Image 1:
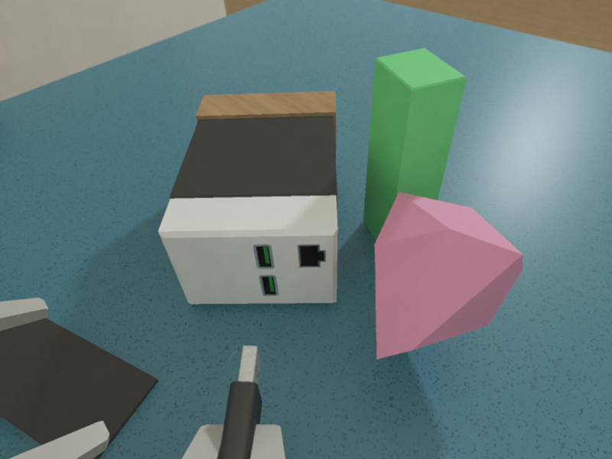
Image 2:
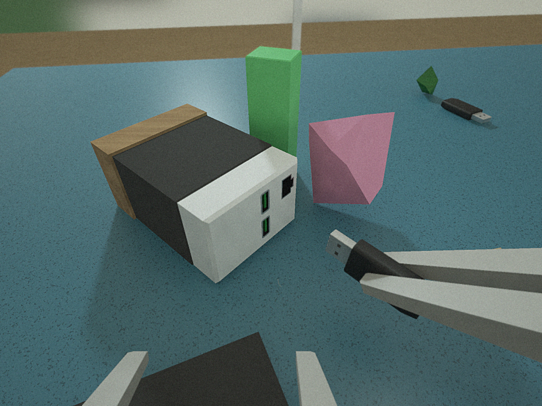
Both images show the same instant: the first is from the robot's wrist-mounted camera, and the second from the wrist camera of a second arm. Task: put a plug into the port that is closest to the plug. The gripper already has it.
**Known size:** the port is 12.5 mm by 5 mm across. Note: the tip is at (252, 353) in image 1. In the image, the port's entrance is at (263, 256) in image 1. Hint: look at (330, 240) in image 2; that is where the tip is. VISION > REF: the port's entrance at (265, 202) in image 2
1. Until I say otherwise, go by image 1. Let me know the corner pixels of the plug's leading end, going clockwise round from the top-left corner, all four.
(242, 345), (257, 345), (260, 361), (247, 360)
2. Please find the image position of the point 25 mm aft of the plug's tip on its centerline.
(241, 438)
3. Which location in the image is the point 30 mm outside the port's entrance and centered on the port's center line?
(255, 324)
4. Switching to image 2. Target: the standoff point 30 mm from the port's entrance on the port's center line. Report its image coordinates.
(311, 229)
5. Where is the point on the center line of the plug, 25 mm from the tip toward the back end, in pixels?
(377, 272)
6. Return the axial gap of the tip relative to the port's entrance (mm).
40.7 mm
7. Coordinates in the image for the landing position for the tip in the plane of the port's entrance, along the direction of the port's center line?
(265, 202)
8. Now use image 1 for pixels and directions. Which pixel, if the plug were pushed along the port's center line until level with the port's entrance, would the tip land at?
(263, 256)
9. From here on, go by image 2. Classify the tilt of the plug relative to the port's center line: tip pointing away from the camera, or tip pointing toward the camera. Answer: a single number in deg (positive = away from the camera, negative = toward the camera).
-2.6
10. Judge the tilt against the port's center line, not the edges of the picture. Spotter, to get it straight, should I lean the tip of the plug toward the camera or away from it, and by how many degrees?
Away from the camera, 2.6°
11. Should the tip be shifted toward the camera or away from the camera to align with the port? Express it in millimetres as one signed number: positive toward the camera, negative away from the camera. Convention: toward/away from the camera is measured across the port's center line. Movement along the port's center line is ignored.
0.0
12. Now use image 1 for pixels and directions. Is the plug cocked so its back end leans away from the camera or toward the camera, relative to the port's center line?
away
